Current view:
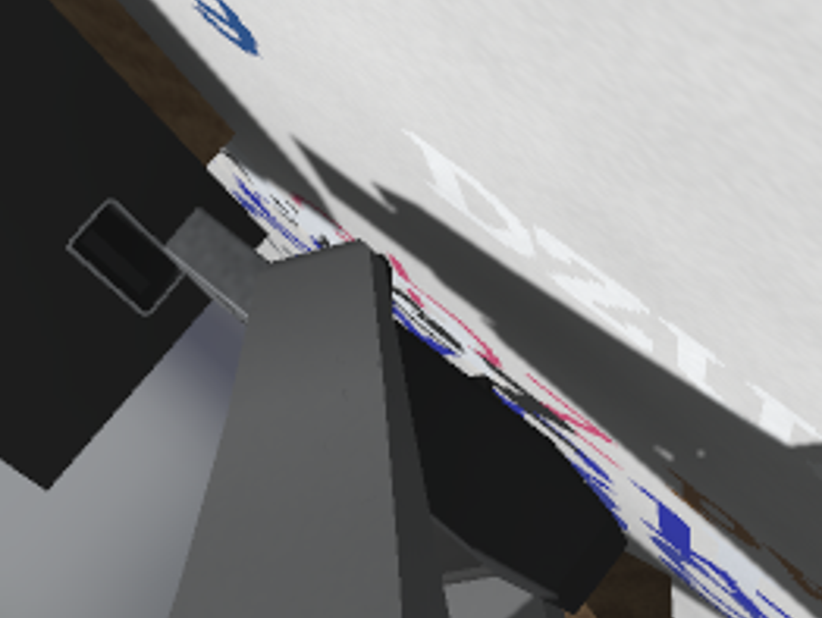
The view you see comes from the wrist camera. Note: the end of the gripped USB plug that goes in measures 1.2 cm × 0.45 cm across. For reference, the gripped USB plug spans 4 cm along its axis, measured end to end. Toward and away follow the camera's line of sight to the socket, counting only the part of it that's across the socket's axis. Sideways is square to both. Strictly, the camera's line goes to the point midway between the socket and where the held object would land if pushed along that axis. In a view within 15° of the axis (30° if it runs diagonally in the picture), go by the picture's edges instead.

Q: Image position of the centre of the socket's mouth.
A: (128, 258)

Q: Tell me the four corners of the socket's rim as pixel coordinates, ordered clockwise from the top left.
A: (109, 200), (183, 271), (146, 314), (69, 245)

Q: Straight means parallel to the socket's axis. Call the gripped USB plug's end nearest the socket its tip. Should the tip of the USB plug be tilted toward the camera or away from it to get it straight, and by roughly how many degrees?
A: Away from the camera, 15.1°

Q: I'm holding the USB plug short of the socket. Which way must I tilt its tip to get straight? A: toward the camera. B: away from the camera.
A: B

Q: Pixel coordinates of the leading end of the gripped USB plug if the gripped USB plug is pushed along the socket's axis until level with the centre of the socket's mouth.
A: (165, 221)

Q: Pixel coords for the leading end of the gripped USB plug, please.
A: (203, 251)

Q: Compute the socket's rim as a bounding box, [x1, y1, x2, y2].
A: [69, 200, 183, 314]

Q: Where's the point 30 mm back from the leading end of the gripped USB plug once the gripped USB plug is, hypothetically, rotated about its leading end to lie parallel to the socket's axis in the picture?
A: (450, 449)

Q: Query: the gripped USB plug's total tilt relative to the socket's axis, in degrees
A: 15.1°
